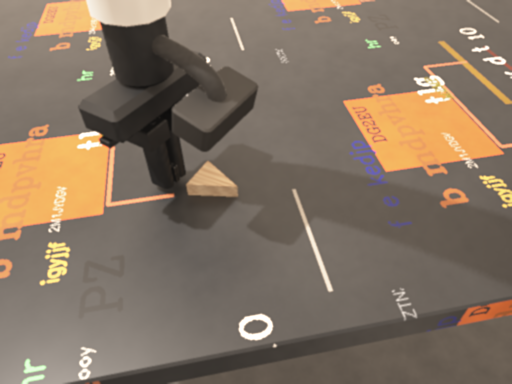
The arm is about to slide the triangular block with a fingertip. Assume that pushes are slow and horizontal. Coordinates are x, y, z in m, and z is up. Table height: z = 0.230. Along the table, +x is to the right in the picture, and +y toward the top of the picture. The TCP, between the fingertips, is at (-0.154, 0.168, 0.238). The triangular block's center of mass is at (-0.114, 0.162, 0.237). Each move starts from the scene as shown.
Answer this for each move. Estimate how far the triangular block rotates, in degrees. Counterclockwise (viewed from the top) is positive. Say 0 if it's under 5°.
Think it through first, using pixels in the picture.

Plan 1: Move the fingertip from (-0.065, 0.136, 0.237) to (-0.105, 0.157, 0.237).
Center of mass: (211, 182)
Path: (264, 201) to (220, 185)
The line of the push goes through the center of mass.
That leaves almost no lever to turn it.
Answer: 0

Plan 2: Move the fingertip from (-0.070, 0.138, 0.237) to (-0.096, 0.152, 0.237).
Center of mass: (211, 182)
Path: (259, 199) to (230, 188)
The line of the push goes through the center of mass.
That leaves almost no lever to turn it.
Answer: 0

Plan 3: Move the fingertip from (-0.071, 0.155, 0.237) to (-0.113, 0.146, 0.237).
Center of mass: (211, 182)
Path: (258, 186) to (211, 193)
Looking along the push, its line passes 0.016 m left of the center of mass.
Pushing on the left turns it clockwise.
Answer: -74

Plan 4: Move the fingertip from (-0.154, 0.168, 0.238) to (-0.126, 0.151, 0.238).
Center of mass: (211, 182)
Path: (169, 176) to (196, 189)
Looking along the push, its line passes 0.016 m right of the center of mass.
Pushing on the right turns it counterclockwise.
Answer: 33

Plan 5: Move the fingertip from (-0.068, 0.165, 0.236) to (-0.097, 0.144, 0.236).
Center of mass: (211, 182)
Path: (260, 180) to (228, 196)
Looking along the push, its line passes 0.024 m left of the center of mass.
Pushing on the left turns it clockwise.
Answer: -46

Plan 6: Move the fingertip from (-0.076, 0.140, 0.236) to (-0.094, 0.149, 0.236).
Center of mass: (211, 182)
Path: (252, 198) to (232, 191)
Looking along the push, its line passes 0.002 m left of the center of mass.
That leaves almost no lever to turn it.
Answer: 0

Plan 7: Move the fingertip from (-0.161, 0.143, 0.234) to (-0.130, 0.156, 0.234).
Center of mass: (211, 182)
Path: (158, 199) to (193, 188)
The line of the push goes through the center of mass.
That leaves almost no lever to turn it.
Answer: 0

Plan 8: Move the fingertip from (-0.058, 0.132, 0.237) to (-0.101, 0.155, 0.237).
Center of mass: (211, 182)
Path: (272, 204) to (224, 186)
The line of the push goes through the center of mass.
That leaves almost no lever to turn it.
Answer: 0
